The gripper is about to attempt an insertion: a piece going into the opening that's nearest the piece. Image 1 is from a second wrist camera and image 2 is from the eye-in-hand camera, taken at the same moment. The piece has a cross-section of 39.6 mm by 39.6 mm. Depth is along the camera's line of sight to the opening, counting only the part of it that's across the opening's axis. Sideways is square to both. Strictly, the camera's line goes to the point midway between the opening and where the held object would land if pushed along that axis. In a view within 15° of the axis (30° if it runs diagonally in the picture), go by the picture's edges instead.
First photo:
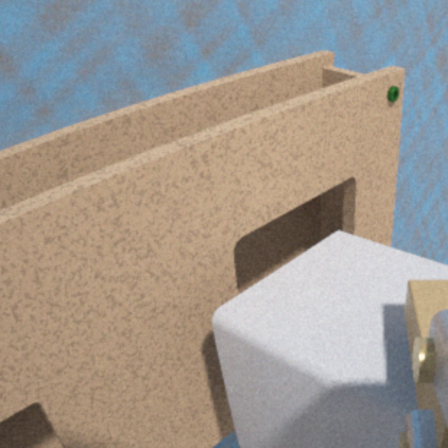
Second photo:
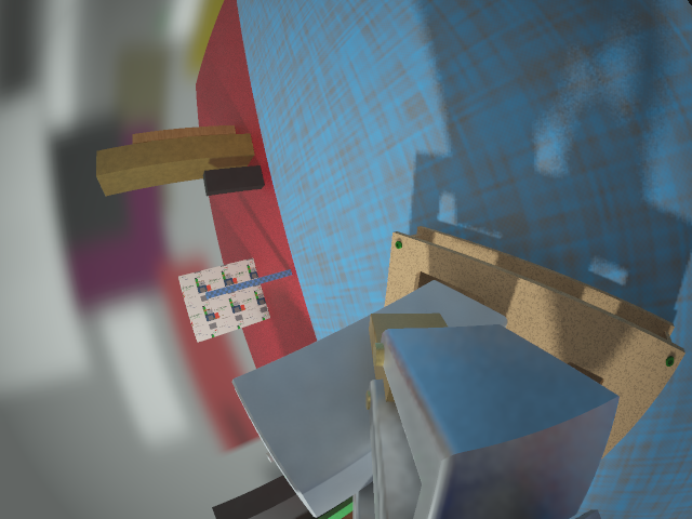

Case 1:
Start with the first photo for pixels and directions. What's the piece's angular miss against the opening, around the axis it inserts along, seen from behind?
2 degrees clockwise
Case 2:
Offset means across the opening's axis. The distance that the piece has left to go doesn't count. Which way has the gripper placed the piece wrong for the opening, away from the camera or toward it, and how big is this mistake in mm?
Toward the camera, 6 mm.
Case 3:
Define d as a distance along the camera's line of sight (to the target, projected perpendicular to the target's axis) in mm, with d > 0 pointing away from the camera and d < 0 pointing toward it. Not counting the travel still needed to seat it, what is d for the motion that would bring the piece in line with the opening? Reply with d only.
6
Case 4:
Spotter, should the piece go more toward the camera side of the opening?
No
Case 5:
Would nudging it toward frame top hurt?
No
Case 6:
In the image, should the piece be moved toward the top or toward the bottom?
Top
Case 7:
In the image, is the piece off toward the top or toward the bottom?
Bottom
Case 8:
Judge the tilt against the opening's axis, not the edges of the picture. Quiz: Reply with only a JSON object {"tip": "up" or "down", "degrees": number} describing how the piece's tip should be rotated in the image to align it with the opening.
{"tip": "up", "degrees": 5}
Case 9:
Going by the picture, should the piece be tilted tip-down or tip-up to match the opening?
tip-up
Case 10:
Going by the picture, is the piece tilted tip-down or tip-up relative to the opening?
tip-down
